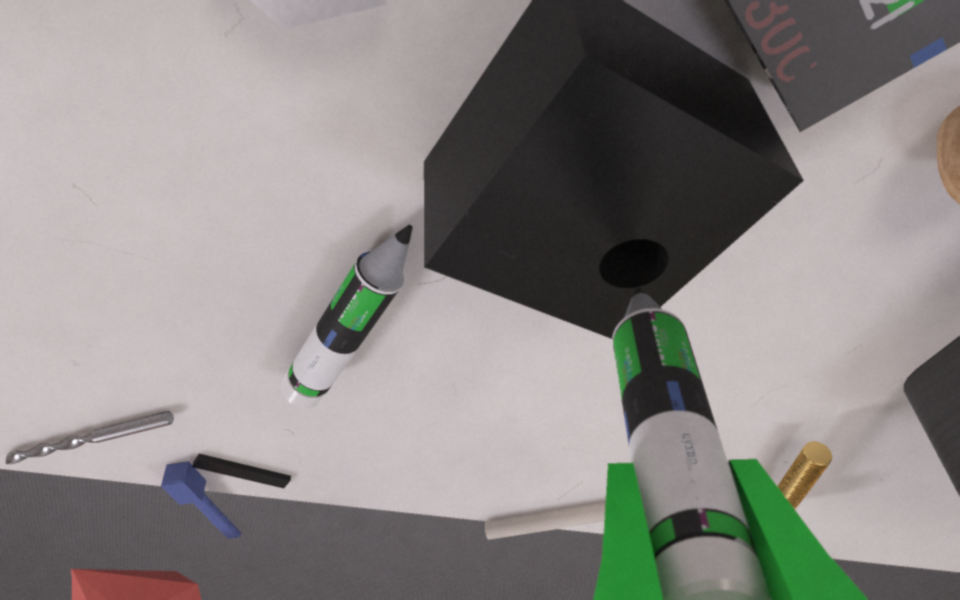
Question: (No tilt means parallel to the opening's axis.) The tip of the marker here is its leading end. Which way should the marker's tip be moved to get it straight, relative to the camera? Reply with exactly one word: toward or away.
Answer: toward
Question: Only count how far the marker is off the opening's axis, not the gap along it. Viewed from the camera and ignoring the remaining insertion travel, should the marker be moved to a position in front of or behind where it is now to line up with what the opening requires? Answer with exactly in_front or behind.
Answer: in_front
